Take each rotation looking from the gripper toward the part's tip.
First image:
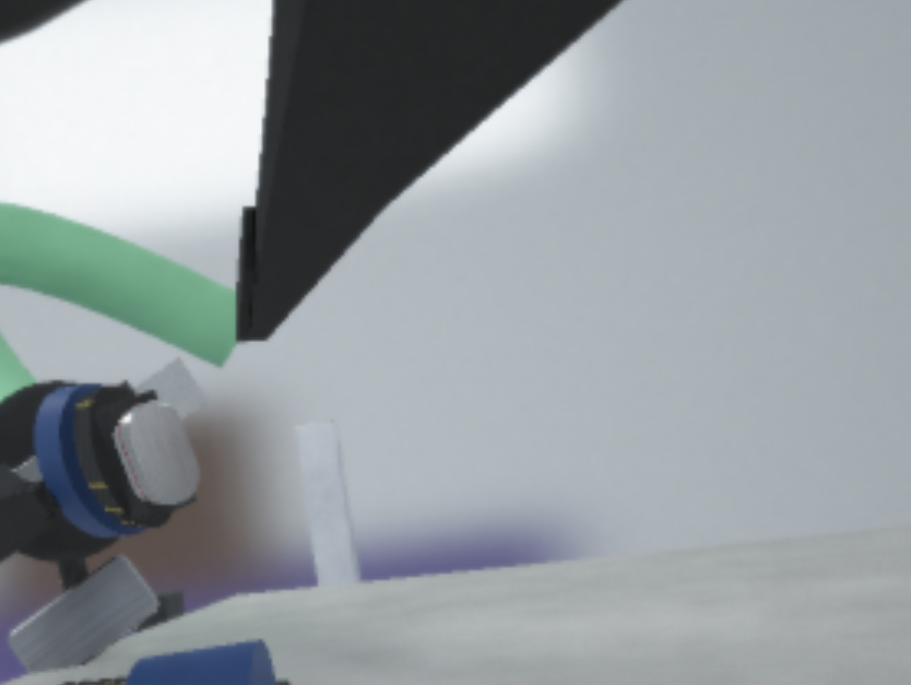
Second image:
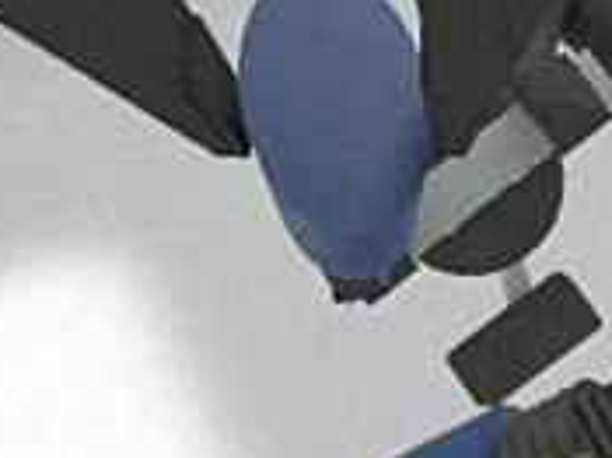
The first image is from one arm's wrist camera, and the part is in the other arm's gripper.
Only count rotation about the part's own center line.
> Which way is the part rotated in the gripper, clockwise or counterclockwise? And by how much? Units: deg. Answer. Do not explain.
counterclockwise, 14°

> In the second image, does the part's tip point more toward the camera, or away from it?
away

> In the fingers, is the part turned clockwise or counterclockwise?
counterclockwise
